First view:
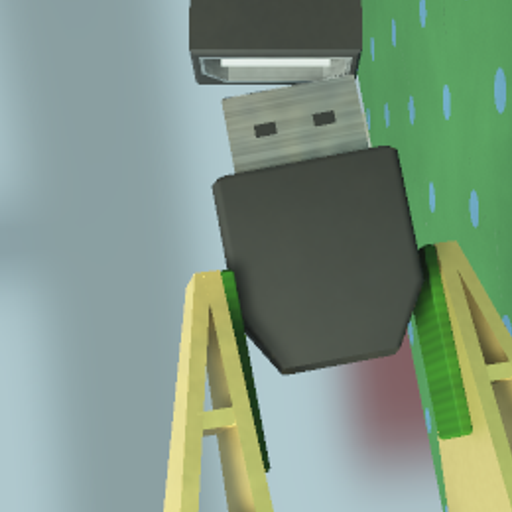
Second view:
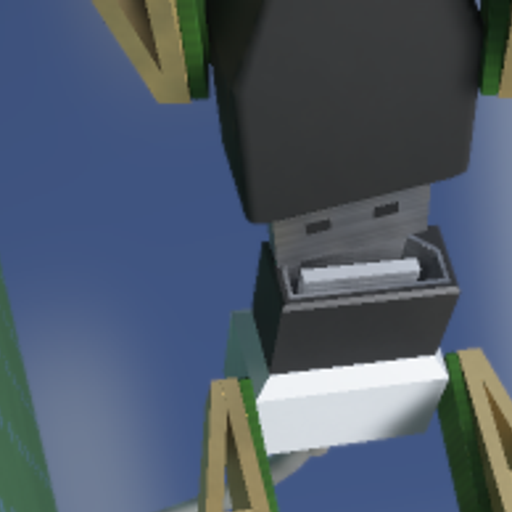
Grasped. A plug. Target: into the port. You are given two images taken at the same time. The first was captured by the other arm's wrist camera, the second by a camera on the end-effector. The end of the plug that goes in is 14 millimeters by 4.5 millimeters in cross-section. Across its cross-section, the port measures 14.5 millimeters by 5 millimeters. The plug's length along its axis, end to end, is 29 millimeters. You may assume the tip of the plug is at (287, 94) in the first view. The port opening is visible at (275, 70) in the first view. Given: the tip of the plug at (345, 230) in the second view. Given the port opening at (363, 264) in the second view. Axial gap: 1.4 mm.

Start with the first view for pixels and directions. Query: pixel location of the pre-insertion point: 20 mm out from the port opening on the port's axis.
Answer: (275, 260)
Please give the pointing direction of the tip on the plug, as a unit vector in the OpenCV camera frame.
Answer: [-0.18, -0.98, 0.09]
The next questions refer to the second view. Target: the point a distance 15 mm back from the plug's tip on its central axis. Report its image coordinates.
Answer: (344, 102)
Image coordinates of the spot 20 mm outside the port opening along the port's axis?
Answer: (412, 85)
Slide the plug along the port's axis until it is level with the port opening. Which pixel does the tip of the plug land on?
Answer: (342, 241)
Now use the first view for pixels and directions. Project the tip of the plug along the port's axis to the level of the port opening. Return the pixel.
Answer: (287, 81)
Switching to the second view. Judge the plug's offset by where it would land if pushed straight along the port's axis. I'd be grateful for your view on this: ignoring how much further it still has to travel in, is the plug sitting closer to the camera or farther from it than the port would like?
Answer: farther
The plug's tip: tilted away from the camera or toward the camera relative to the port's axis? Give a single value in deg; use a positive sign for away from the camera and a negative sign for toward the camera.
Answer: 5
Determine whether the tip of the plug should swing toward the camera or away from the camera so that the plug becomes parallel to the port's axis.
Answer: toward
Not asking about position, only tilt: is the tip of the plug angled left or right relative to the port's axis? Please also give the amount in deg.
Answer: right, 10°
